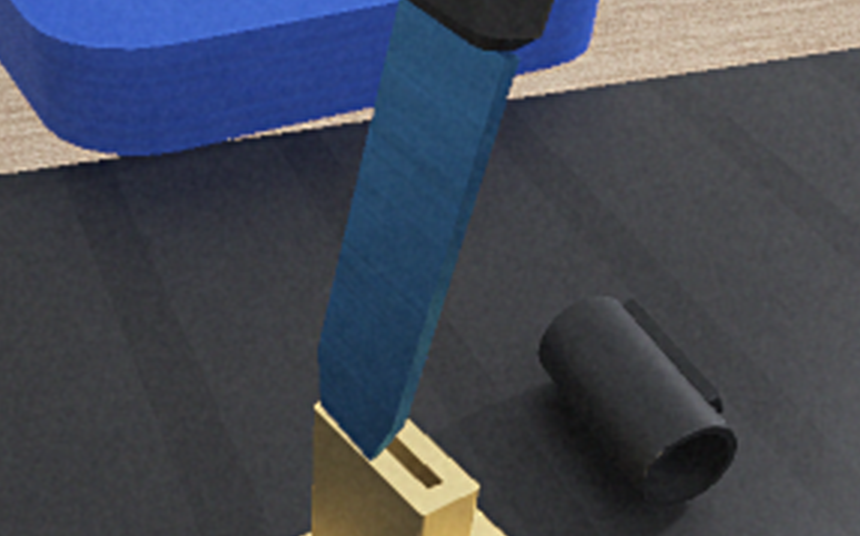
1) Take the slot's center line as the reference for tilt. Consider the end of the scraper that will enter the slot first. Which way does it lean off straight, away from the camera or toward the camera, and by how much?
Toward the camera, 5°
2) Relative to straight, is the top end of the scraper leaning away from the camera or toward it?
It leans 5 degrees away from the camera.
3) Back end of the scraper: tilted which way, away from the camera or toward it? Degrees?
Away from the camera, 5°
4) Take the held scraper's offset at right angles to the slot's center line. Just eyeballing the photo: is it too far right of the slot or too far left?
It's too far left.
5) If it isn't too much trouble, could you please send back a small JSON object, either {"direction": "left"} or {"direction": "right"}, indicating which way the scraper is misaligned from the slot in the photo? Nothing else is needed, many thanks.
{"direction": "left"}
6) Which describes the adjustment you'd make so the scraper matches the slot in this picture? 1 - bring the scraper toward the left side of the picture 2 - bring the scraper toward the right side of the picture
2
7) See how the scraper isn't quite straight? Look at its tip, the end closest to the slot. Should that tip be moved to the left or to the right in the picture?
Right
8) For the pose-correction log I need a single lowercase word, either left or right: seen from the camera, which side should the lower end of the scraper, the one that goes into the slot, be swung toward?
right
